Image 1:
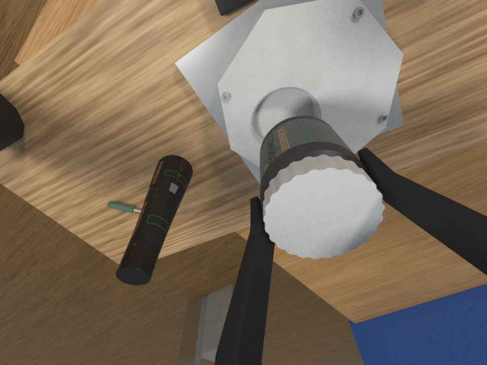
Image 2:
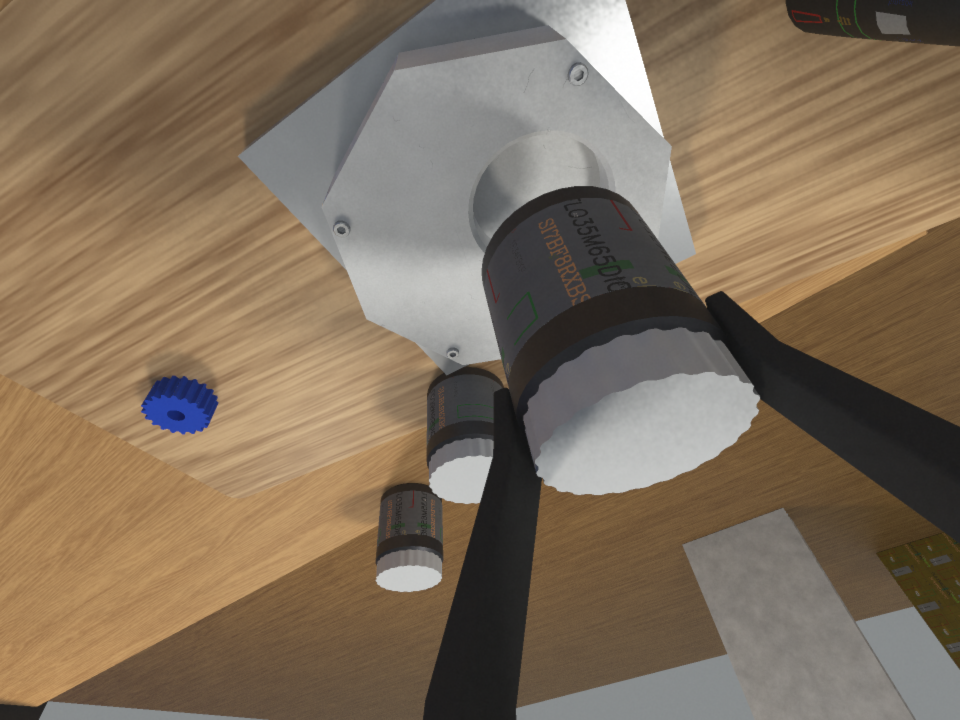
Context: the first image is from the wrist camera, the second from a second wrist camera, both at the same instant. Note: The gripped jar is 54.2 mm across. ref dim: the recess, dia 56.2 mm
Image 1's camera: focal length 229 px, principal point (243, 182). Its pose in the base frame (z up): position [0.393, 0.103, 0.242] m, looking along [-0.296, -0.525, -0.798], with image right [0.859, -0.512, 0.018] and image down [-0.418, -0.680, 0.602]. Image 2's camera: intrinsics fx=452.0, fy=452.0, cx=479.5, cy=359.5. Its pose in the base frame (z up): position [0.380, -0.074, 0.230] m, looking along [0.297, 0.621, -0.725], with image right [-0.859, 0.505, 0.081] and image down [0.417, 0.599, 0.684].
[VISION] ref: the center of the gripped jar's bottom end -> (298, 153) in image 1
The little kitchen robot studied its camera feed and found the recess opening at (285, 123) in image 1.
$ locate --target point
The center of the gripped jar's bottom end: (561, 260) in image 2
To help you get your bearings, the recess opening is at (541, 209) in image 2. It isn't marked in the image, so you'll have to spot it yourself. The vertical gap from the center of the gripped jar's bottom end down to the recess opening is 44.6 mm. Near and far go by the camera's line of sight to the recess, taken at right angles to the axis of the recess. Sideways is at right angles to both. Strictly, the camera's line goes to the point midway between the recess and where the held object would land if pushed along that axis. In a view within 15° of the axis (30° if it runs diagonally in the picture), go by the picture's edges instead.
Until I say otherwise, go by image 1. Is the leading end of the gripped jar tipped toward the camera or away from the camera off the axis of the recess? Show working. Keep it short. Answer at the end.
If it were straight, the gripped jar would be seen about 33° from end-on
It's seen about 26° from end-on
Its back end leans 33 - 26 = 7° toward the camera, so its leading end points away from the camera
Answer: Away
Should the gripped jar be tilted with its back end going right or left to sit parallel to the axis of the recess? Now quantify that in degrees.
Right, 1 degree
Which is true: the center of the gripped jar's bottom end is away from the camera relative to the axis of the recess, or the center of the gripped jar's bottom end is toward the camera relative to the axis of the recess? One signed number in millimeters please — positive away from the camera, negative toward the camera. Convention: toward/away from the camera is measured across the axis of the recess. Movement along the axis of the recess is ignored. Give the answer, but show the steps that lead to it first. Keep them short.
Image 1: leading end at (298, 153), recess at (285, 123)
Image 2: leading end at (561, 260), recess at (541, 209)
Let g be the gap along the axis, d the offset away from image 1's camera, and s the offset to the right in image 1
s ≈ 0.4 mm
In image 1 it looks 22.3 mm out along the axis: 0.43 g + 0.9 d = 22.3
In image 2 it looks 17.4 mm out along the axis: 0.46 g - 0.89 d + 0.01 s = 17.4
Solving: g = 44.6 mm, d = 3.5 mm
Answer: +3.5
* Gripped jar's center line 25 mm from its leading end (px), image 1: (304, 170)
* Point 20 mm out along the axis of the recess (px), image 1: (289, 134)
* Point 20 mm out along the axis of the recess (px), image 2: (551, 233)
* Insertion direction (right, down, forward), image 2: [-0.08, -0.68, 0.73]
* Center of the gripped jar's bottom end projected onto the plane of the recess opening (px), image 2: (537, 202)
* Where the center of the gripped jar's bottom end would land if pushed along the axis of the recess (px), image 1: (287, 127)
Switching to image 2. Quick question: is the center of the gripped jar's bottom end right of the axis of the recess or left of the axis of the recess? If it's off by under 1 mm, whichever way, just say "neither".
neither
